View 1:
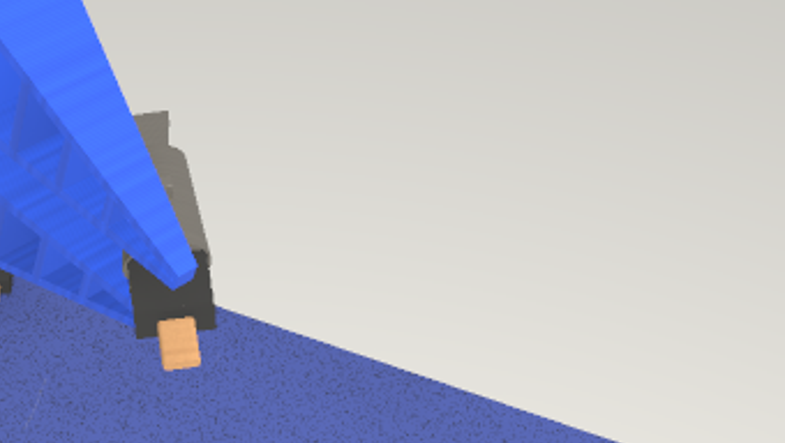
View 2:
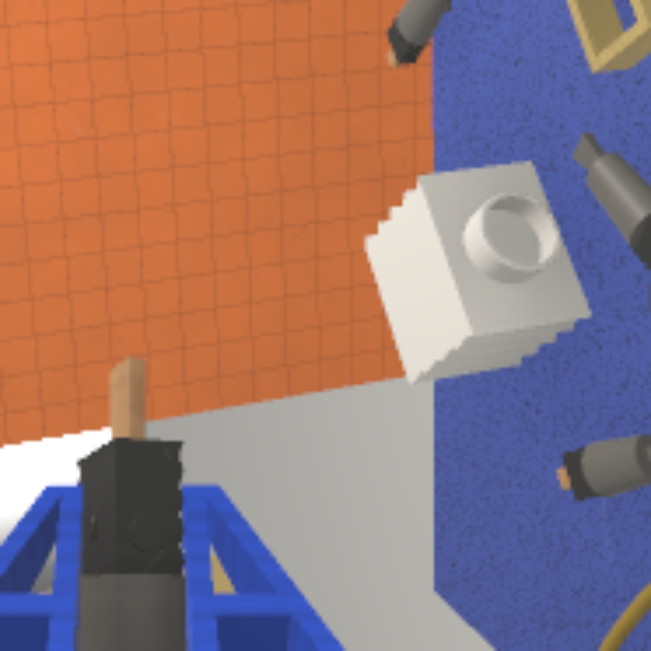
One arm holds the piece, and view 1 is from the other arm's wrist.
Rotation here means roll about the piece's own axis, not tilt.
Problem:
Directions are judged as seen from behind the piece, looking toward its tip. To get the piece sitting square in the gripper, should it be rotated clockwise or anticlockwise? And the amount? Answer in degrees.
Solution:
18 deg anticlockwise

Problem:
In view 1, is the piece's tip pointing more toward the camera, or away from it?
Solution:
Toward

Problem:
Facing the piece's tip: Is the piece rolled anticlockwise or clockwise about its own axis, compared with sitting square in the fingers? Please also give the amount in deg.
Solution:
18 deg anticlockwise

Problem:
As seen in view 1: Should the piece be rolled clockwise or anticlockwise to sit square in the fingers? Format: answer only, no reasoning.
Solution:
Clockwise
